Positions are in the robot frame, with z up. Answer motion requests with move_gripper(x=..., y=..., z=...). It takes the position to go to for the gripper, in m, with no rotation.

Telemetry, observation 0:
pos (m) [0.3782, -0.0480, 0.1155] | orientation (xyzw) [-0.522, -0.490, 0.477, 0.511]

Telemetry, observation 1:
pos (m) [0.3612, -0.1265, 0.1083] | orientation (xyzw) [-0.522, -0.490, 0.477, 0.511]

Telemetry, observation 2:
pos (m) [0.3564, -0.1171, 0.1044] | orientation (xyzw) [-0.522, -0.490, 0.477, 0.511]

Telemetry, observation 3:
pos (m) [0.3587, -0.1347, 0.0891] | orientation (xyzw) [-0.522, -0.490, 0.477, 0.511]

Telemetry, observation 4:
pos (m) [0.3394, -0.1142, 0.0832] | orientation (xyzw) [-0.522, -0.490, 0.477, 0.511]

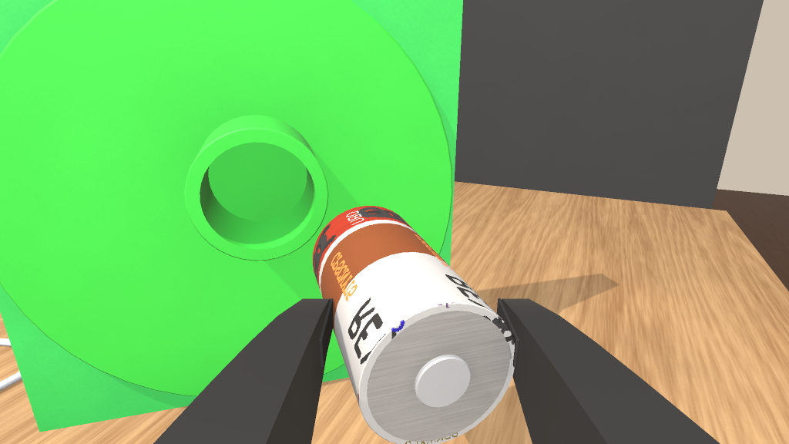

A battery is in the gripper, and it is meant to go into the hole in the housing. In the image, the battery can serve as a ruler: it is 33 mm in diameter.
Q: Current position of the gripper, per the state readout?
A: [0.3394, -0.1142, 0.0832]
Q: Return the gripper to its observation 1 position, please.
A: move_gripper(x=0.3612, y=-0.1265, z=0.1083)
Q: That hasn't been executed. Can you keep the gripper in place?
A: move_gripper(x=0.3394, y=-0.1142, z=0.0832)
